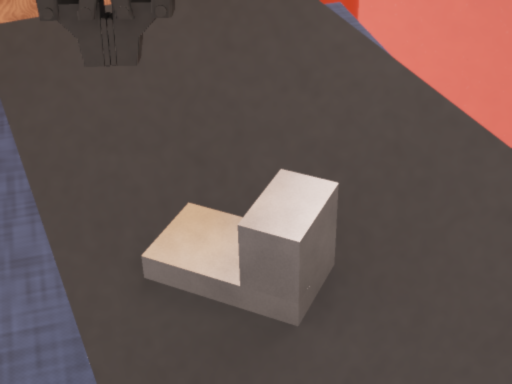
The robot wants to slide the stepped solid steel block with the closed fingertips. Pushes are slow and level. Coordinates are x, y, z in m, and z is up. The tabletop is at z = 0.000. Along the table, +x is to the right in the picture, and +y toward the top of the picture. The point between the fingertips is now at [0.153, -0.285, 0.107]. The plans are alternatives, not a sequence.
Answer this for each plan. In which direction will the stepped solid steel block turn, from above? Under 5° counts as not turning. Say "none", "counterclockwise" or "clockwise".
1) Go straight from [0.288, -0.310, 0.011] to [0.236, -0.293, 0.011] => counterclockwise
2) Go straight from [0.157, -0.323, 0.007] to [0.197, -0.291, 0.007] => clockwise
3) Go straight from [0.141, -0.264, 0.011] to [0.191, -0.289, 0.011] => none
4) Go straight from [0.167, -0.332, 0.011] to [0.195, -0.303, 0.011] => clockwise
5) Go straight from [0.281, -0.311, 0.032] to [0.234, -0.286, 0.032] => counterclockwise
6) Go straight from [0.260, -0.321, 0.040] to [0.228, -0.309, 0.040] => none
